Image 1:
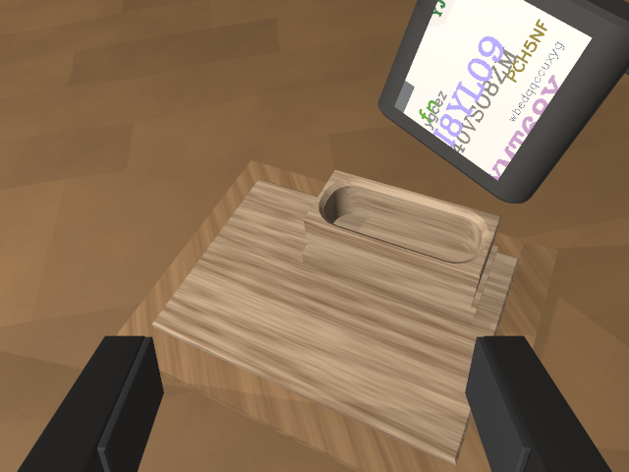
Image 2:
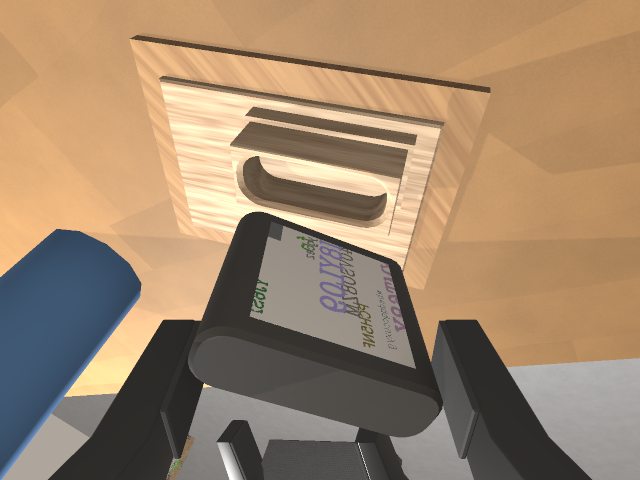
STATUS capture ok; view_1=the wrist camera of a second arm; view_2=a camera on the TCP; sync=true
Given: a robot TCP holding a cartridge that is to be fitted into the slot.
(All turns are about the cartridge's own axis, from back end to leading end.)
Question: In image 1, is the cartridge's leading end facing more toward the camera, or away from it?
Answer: away
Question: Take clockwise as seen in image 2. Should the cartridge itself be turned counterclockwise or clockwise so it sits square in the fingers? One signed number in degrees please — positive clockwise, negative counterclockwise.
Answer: -22.9
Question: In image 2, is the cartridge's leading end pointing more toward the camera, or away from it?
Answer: away
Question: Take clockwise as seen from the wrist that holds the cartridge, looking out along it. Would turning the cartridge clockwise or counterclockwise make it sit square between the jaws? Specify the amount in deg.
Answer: 22.9° counterclockwise
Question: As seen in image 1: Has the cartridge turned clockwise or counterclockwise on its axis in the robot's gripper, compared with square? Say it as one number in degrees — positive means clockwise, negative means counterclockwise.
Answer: 22.9
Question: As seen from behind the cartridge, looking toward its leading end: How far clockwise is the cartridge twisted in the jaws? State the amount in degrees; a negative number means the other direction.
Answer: 22.9
